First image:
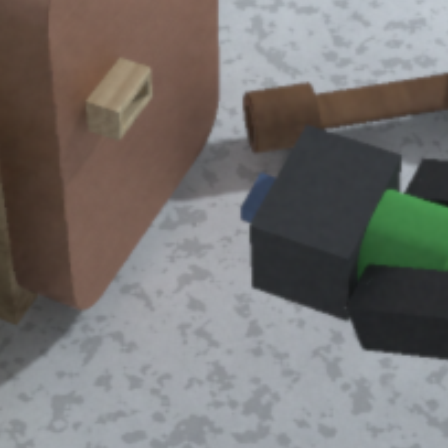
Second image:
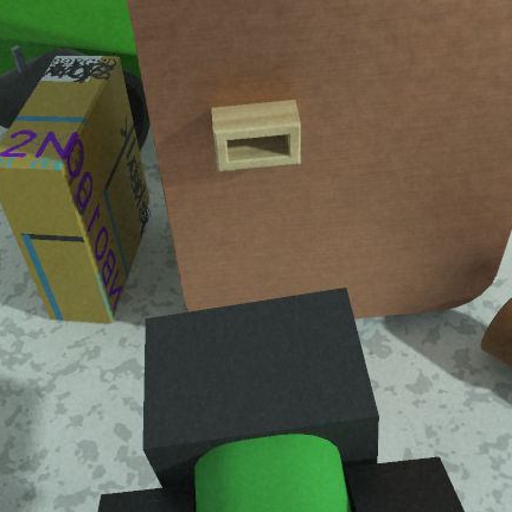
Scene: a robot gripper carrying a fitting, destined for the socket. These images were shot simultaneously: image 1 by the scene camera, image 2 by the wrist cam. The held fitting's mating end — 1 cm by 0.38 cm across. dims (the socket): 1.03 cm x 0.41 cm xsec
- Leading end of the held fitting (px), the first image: [250, 196]
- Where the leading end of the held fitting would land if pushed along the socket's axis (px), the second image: [238, 200]
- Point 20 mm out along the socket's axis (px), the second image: [269, 227]
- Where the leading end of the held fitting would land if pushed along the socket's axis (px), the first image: [128, 154]
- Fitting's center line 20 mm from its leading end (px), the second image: [263, 427]
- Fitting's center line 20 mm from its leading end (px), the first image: [343, 227]
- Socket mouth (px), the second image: [258, 149]
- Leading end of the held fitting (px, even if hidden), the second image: [250, 315]

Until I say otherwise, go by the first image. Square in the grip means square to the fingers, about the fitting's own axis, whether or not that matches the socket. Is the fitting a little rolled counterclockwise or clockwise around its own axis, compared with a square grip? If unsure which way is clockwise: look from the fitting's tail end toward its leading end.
Counterclockwise

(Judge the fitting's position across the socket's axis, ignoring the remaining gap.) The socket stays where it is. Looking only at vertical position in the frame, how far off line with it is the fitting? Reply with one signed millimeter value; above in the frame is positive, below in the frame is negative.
-10.1 mm

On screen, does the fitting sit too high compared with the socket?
No

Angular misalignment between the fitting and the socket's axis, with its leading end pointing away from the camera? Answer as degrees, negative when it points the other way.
0

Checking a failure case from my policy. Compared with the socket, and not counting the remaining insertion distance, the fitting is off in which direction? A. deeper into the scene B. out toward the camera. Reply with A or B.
A

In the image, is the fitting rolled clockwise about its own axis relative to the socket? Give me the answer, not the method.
No
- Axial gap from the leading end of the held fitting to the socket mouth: 27.6 mm
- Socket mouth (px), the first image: [136, 104]
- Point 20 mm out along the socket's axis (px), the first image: [224, 133]
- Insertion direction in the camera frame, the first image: [-0.91, -0.28, 0.32]

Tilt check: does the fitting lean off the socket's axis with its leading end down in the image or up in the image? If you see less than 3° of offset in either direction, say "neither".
neither
